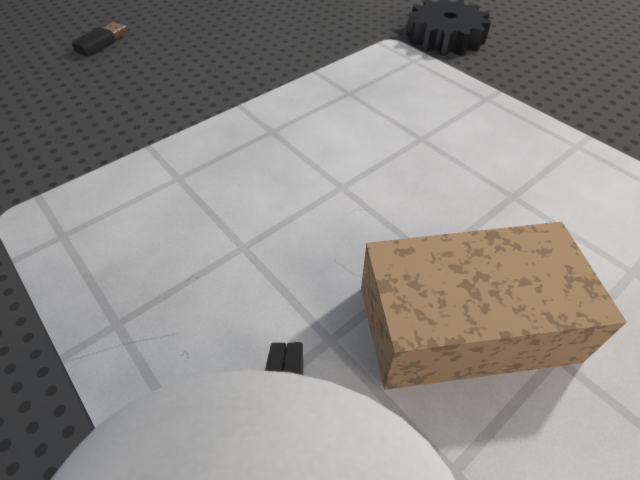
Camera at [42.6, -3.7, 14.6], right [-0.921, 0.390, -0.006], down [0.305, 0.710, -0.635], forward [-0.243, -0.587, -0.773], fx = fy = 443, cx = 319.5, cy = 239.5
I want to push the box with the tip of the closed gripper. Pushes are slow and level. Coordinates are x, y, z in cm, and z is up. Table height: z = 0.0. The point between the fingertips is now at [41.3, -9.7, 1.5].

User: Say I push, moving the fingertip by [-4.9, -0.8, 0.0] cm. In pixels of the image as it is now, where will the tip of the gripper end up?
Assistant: [410, 287]

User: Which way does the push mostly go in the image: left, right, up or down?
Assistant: right

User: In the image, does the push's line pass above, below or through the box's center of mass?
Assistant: Above it

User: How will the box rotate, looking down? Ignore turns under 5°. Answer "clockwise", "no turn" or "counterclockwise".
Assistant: clockwise
